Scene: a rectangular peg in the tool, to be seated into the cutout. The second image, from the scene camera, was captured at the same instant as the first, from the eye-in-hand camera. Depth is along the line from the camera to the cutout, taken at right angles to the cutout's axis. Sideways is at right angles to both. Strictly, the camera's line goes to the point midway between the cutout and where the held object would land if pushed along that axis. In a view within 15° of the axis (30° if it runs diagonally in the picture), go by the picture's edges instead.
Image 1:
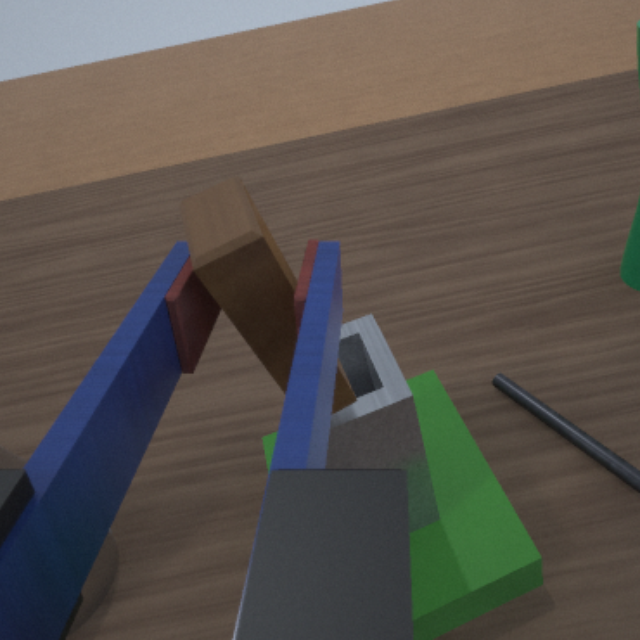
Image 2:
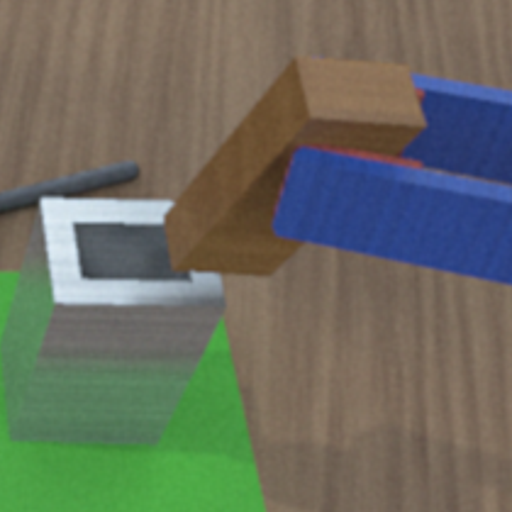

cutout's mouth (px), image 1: (345, 368)
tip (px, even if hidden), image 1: (321, 383)
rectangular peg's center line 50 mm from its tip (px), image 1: (232, 241)
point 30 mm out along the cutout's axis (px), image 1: (319, 283)
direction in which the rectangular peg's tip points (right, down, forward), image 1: [0.25, 0.70, 0.66]
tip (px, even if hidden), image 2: (213, 249)
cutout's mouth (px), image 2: (131, 251)
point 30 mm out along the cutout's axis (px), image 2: (167, 158)
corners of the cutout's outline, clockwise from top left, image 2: (71, 221), (180, 223), (192, 282), (80, 279)
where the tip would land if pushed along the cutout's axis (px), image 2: (198, 280)
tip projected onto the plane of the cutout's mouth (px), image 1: (332, 412)

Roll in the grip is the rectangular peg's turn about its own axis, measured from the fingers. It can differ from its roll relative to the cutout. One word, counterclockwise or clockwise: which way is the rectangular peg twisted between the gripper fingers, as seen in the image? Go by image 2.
counterclockwise

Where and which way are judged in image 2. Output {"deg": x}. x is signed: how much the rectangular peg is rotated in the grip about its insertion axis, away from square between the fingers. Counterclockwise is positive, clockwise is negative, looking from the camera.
{"deg": 24}

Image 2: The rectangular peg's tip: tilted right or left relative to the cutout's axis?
left

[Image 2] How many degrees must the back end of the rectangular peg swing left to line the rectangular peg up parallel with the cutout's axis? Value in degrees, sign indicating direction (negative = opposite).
11

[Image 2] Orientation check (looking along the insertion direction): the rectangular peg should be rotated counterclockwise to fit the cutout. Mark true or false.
False

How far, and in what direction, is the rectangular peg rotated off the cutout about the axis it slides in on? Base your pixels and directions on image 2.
2 degrees counterclockwise

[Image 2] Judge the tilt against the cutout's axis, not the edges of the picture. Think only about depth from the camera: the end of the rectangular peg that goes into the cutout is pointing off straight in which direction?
Away from the camera

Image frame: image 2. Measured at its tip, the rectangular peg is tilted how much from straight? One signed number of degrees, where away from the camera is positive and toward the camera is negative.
+3°

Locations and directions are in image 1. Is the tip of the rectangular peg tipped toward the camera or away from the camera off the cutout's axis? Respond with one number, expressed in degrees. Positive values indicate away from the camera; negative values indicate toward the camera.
8

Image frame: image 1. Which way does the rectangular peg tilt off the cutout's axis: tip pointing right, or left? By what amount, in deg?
right, 8 deg

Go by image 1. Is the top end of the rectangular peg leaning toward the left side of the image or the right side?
Left side
